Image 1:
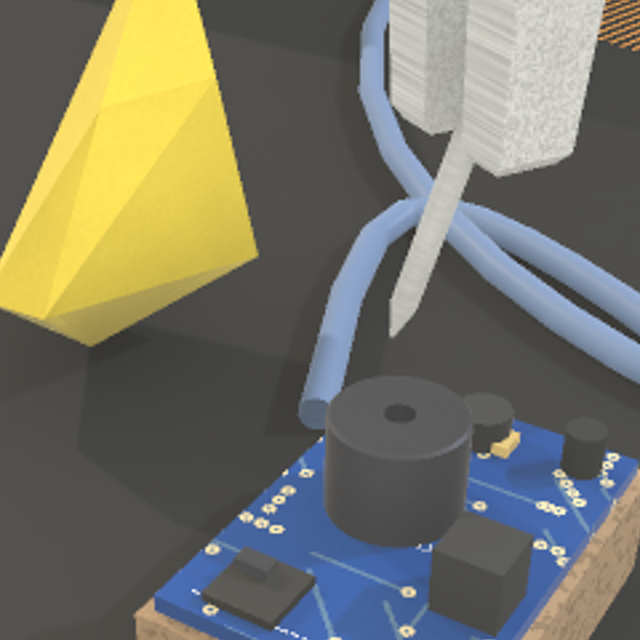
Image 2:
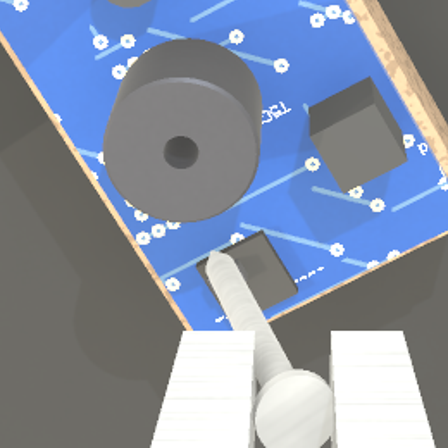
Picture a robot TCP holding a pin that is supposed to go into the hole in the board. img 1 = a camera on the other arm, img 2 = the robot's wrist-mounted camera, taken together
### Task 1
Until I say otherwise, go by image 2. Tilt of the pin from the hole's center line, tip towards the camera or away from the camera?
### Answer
Away

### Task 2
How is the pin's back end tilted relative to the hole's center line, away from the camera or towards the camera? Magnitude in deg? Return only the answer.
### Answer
Towards, 10 degrees
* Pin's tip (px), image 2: (212, 252)
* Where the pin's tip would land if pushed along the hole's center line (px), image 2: (219, 190)
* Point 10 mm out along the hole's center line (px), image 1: (404, 340)

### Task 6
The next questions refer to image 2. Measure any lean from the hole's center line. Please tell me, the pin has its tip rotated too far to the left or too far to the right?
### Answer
Too far to the left.

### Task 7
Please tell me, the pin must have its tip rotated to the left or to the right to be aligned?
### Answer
To the right.

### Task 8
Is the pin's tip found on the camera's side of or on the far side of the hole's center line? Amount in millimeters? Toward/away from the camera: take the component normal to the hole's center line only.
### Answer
Far side, 3.8 mm

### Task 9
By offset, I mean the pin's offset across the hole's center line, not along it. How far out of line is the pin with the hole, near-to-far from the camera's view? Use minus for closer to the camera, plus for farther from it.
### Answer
+3.8 mm
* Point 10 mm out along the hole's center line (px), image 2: (173, 193)
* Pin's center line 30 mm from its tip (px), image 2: (279, 383)

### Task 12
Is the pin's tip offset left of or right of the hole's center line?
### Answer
Right
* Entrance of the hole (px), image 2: (181, 152)
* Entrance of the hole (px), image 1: (399, 413)
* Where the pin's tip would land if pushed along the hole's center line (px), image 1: (385, 442)
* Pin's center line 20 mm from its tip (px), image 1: (450, 182)
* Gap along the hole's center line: 14.0 mm
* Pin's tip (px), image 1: (391, 336)
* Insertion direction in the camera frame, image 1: [-0.02, 0.82, 0.57]

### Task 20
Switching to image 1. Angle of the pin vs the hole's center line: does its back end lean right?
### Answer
Yes

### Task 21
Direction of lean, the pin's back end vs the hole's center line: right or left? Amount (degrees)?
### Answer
Right, 14 degrees
